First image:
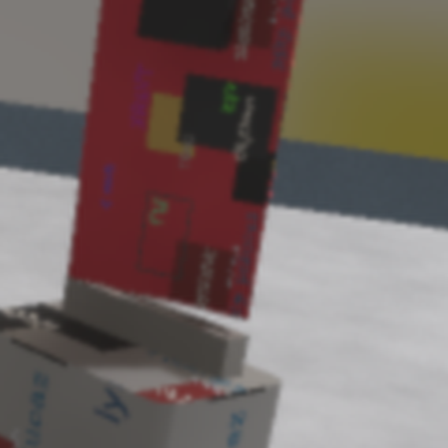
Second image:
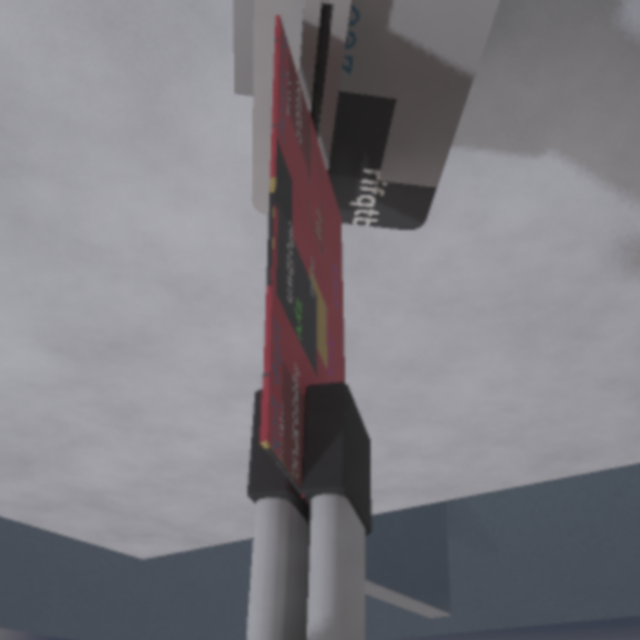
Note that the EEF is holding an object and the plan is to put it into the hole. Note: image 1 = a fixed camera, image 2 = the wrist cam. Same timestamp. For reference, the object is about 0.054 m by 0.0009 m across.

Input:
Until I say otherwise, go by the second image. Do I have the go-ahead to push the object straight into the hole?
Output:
No. Roll the object 19 deg clockwise, as seen from its tail end. Then slide it straight in.
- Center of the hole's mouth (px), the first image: (154, 304)
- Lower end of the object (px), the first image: (154, 298)
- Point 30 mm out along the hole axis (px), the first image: (172, 195)
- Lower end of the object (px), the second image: (313, 133)
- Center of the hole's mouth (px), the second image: (314, 128)
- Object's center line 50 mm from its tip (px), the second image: (314, 326)
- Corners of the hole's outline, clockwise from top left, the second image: (321, 2), (334, 4), (309, 218), (299, 217)
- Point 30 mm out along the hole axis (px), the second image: (309, 235)
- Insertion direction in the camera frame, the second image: [0.00, -0.90, 0.43]
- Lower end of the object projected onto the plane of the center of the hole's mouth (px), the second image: (314, 128)
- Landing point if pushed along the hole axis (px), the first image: (154, 304)
